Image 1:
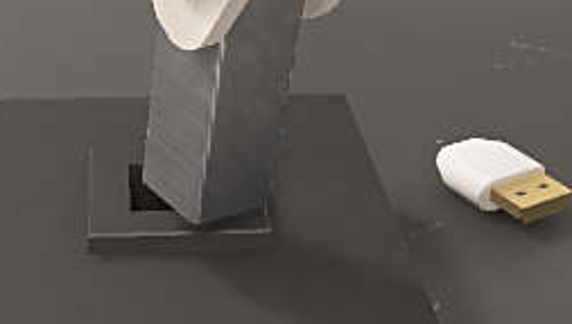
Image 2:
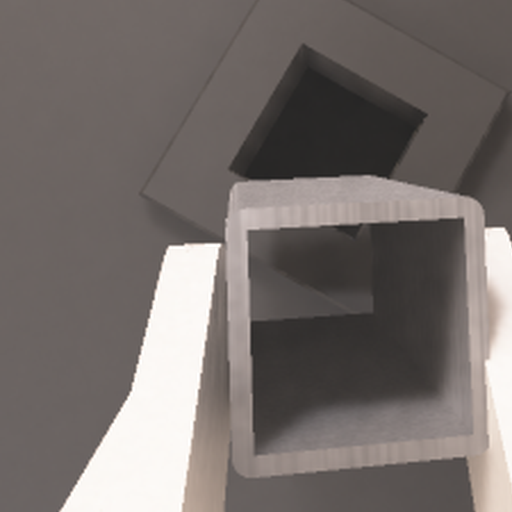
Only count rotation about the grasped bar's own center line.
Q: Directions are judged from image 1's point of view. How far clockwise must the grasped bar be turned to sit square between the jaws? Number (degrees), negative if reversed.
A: 0
